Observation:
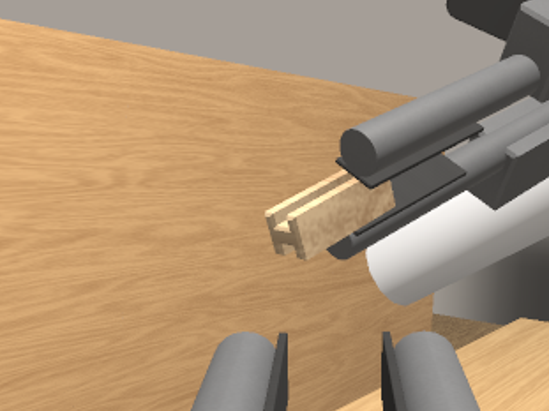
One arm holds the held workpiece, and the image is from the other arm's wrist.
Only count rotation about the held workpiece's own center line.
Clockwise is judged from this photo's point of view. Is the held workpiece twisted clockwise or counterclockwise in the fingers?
Counterclockwise
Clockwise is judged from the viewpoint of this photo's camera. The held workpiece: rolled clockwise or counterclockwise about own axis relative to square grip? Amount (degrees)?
31.4° counterclockwise
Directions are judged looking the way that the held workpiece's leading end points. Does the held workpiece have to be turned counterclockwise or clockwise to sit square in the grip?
Counterclockwise
